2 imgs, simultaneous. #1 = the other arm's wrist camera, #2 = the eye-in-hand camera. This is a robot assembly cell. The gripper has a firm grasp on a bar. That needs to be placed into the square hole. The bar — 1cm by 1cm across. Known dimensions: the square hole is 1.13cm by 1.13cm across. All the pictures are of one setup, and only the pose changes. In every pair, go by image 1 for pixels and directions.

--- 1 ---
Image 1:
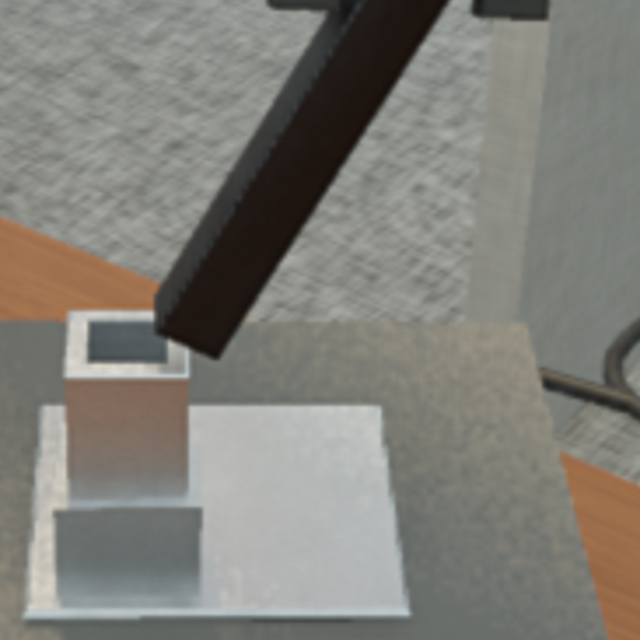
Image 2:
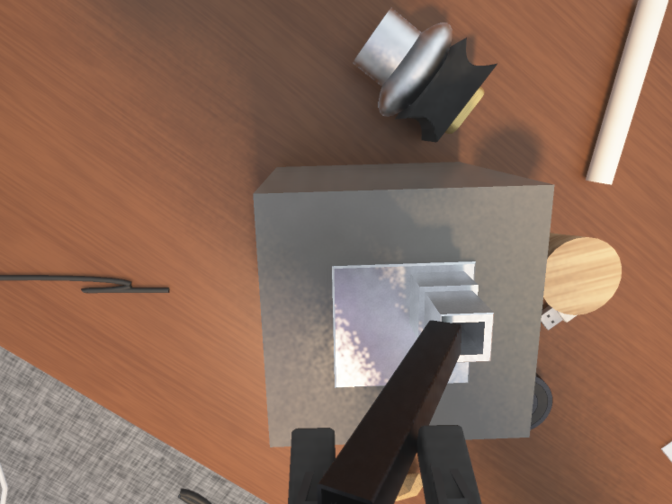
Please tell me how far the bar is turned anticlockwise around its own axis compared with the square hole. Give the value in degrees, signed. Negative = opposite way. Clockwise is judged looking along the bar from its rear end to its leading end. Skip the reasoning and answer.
0
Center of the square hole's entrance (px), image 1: (127,341)

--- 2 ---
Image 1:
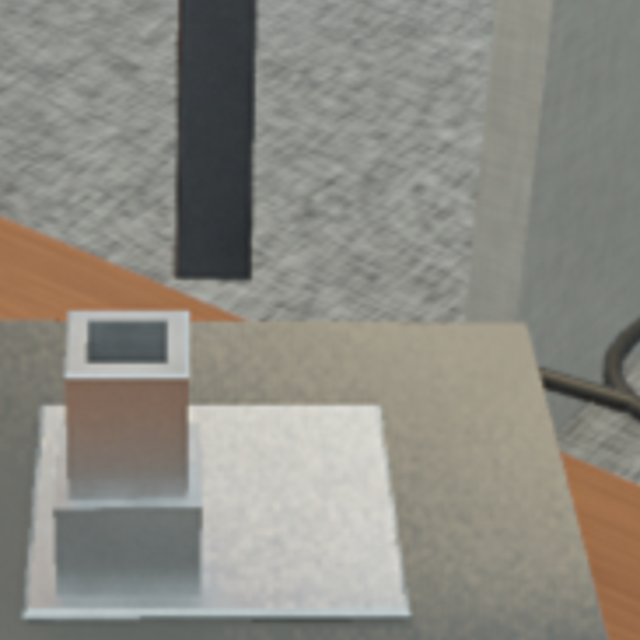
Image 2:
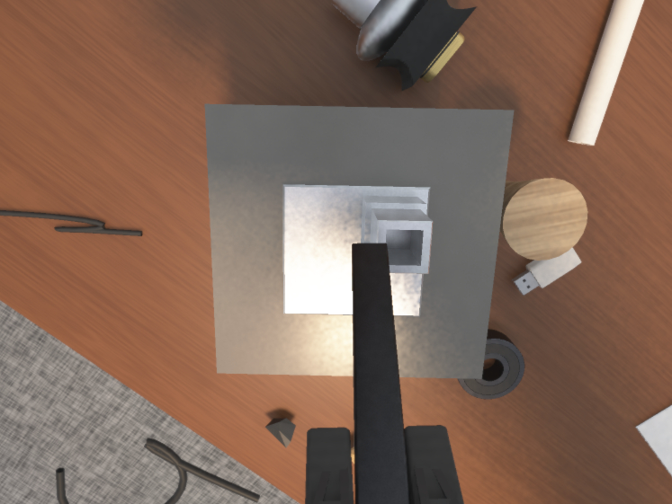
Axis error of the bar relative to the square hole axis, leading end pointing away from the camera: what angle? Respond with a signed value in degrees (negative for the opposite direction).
-30
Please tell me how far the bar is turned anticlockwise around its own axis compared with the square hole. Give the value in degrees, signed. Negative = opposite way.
+3
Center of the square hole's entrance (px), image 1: (127,341)

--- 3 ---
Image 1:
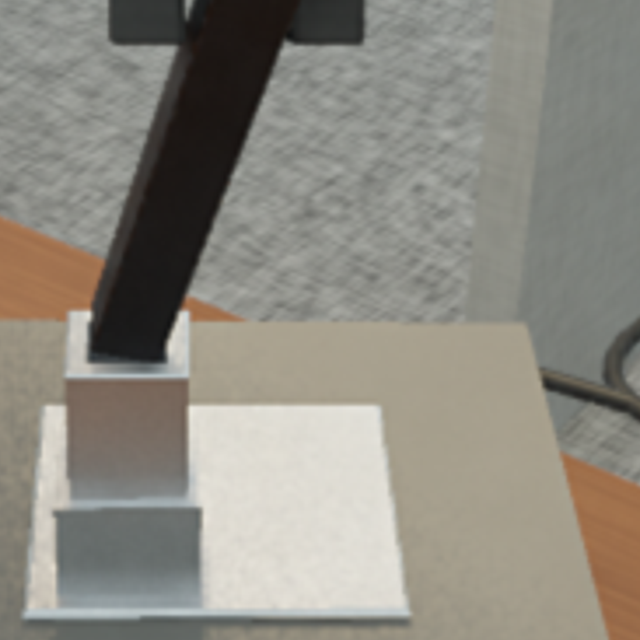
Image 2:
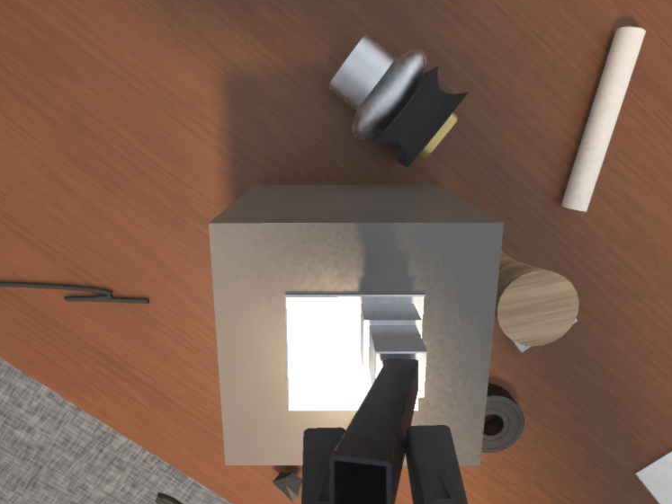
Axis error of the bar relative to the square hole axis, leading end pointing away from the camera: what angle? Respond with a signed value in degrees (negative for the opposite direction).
+16
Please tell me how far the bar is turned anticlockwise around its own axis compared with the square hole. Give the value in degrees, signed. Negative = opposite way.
+2
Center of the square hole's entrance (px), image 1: (127,341)

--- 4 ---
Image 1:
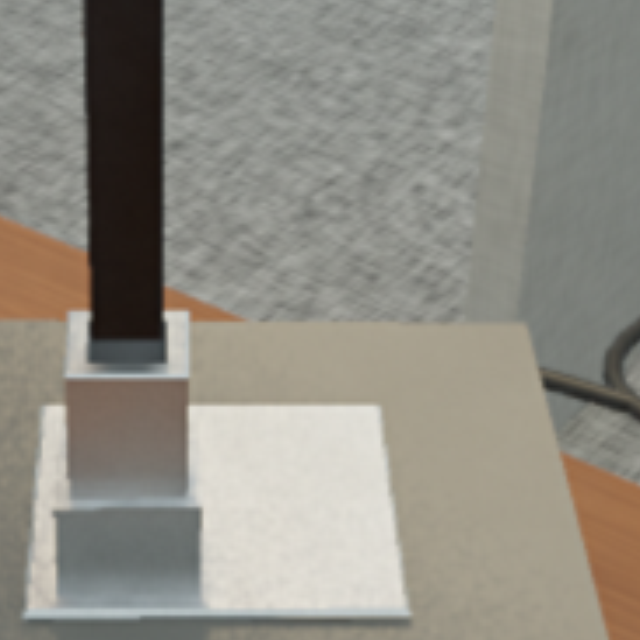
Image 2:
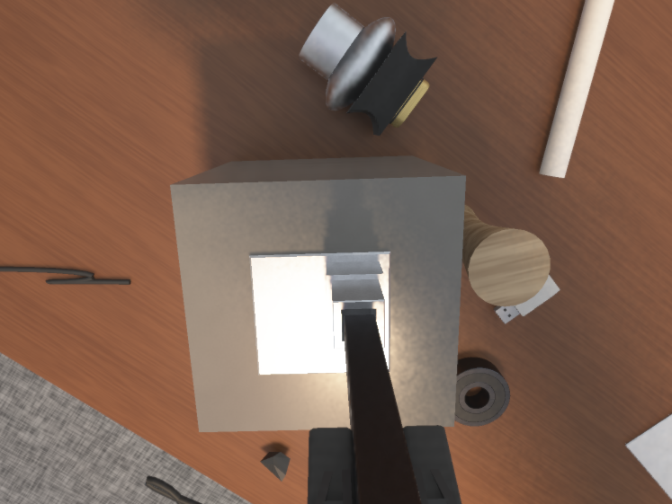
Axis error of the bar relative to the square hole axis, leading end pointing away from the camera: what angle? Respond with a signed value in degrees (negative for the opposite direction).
0
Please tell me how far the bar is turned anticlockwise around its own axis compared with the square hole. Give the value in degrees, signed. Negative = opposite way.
0
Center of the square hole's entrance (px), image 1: (127,341)

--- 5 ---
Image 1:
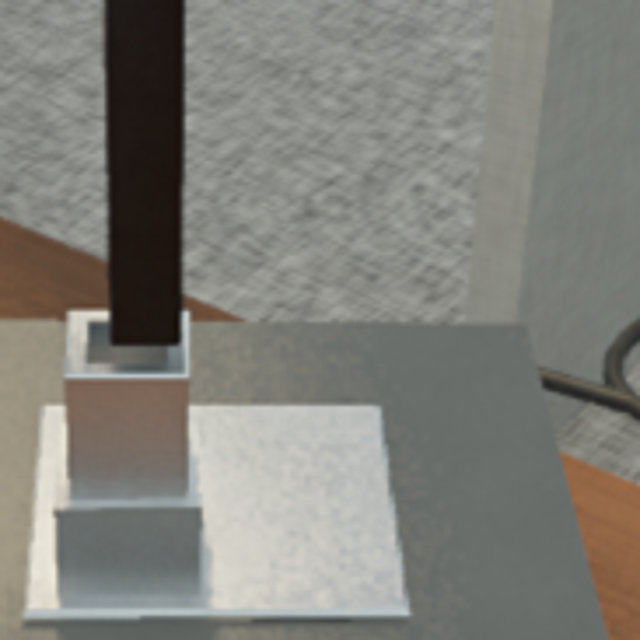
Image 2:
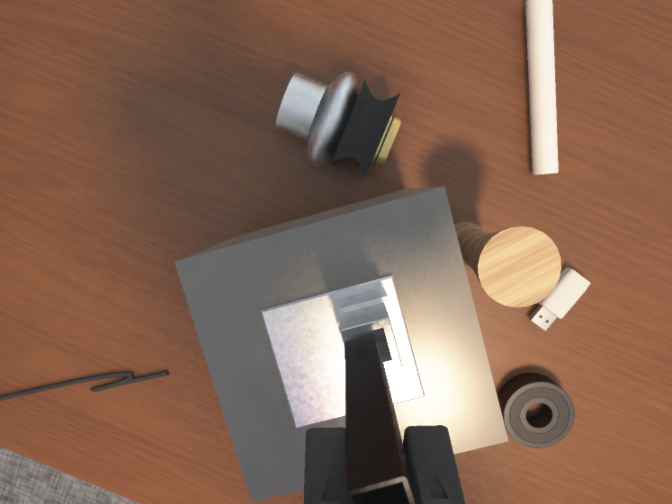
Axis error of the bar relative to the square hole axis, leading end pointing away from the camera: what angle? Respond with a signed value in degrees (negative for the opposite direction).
0
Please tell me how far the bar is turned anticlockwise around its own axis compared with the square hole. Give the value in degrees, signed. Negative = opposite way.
+3
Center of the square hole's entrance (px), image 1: (127,341)
